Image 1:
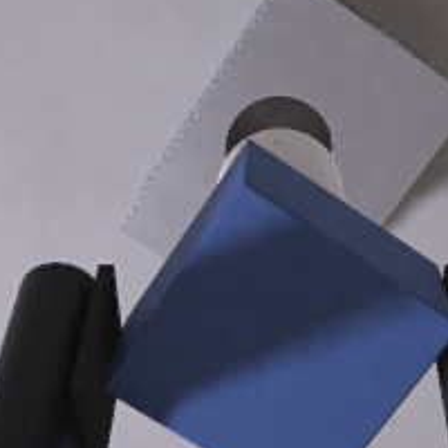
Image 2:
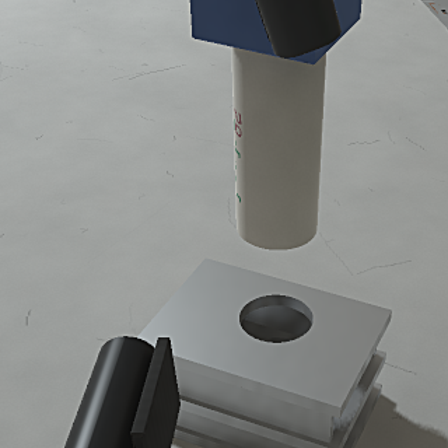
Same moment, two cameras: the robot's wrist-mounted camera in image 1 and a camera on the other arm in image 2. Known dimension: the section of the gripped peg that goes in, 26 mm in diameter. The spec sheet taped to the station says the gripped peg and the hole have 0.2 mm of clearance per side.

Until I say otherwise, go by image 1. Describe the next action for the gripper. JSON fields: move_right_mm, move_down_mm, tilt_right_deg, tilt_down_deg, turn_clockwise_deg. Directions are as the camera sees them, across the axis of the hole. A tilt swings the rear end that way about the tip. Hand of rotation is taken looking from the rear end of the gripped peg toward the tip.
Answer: {"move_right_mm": -0.1, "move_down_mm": 0.1, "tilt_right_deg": 0, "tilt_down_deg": 0, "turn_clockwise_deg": 0}
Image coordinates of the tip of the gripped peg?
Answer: [279, 190]
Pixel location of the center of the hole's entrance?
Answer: [279, 150]
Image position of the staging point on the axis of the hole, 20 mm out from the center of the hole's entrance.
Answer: [279, 169]
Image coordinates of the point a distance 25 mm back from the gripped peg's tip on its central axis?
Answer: [279, 223]
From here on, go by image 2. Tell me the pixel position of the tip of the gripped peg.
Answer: [277, 226]
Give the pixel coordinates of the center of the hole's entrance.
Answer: [276, 318]
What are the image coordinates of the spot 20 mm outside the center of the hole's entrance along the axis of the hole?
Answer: [276, 272]
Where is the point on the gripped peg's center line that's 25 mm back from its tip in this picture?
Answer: [277, 156]
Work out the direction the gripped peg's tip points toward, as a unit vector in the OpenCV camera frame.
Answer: [-0.06, 0.73, 0.68]
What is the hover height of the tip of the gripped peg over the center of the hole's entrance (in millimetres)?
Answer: 39
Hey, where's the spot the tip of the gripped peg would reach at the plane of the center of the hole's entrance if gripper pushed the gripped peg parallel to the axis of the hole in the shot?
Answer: [276, 318]
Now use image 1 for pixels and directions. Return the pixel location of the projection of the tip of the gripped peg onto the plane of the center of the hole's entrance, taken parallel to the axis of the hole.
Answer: [279, 150]
